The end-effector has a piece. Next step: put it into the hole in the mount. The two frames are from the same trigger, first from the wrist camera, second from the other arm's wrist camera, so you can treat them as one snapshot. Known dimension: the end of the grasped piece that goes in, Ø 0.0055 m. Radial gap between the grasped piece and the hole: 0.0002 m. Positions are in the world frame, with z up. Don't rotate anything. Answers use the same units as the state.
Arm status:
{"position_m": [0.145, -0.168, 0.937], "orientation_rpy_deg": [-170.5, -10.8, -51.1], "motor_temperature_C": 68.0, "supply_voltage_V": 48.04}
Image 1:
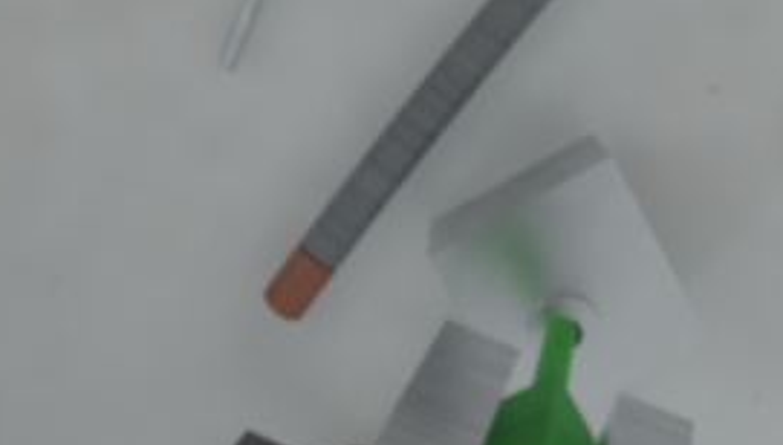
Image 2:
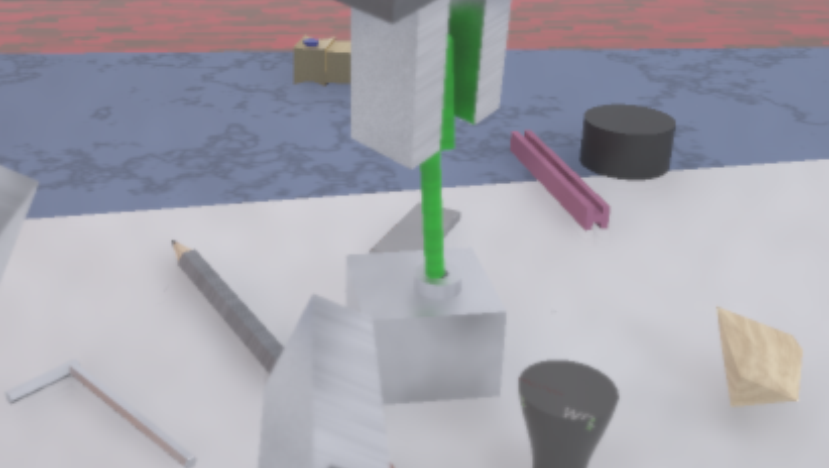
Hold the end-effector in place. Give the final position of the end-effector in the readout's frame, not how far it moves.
[0.145, -0.168, 0.937]
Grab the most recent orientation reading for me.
[-170.5, -10.8, -51.1]
